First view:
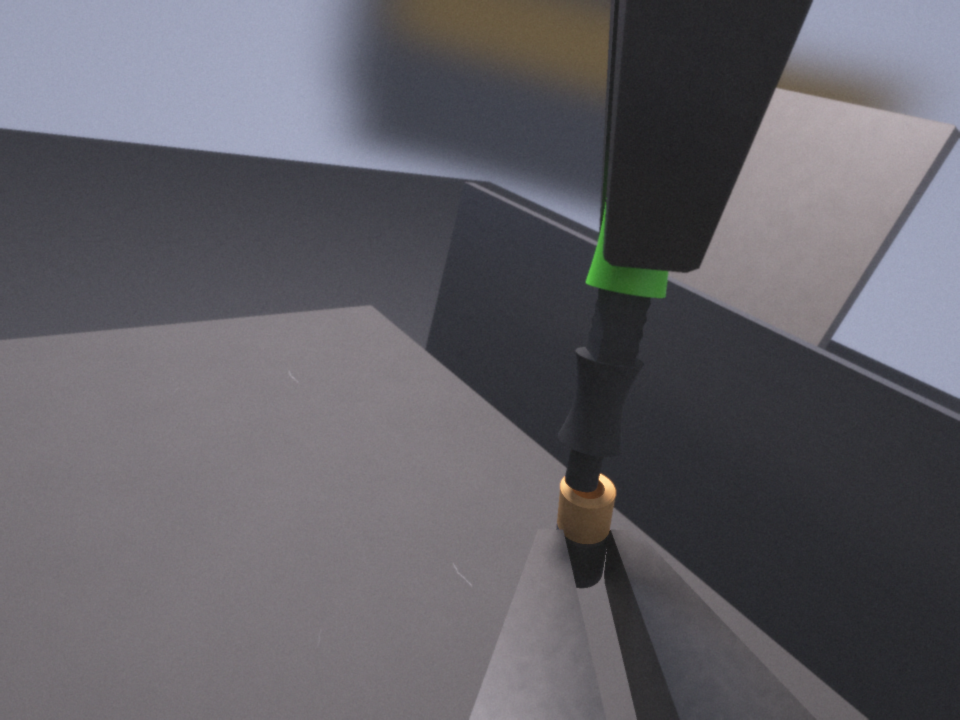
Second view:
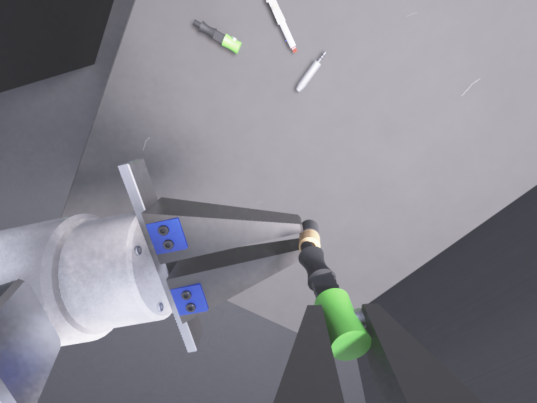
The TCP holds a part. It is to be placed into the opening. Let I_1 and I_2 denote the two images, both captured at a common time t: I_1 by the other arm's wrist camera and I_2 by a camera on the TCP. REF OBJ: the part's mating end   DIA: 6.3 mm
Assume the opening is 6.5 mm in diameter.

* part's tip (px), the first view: [580, 484]
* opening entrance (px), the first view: [587, 487]
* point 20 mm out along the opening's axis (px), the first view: [598, 401]
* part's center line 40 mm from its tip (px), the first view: [627, 276]
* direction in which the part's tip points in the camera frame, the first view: [-0.15, 0.95, 0.27]
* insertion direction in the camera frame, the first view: [0.00, 0.87, 0.49]
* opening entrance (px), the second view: [309, 247]
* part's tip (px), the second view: [306, 246]
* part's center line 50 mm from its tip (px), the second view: [343, 328]
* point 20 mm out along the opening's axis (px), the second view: [309, 269]
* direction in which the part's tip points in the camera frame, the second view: [-0.14, -0.42, 0.90]
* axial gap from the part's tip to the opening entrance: 1.9 mm
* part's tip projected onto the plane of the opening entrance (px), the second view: [306, 244]
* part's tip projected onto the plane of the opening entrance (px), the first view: [579, 491]
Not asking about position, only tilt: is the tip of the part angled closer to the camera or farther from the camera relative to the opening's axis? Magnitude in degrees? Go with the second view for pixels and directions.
closer, 7°
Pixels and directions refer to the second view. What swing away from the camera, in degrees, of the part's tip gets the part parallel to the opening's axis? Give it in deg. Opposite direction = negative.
7
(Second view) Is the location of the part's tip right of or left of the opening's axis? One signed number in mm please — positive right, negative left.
-1.5
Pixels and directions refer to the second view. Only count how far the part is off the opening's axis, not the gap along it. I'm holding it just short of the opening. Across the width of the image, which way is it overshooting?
To the left.
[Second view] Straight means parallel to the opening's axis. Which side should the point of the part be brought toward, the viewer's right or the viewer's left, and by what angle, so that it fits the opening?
The viewer's right, 15°
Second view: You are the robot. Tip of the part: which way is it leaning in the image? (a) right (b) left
b
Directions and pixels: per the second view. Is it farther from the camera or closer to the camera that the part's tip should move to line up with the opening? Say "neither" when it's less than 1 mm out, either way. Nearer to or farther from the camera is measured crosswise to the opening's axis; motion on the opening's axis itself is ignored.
farther
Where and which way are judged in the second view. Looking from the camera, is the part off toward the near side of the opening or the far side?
Near side
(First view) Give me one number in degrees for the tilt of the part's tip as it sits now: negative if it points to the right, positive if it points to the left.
+5°
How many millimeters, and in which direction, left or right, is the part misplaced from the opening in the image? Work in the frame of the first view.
1.5 mm, left
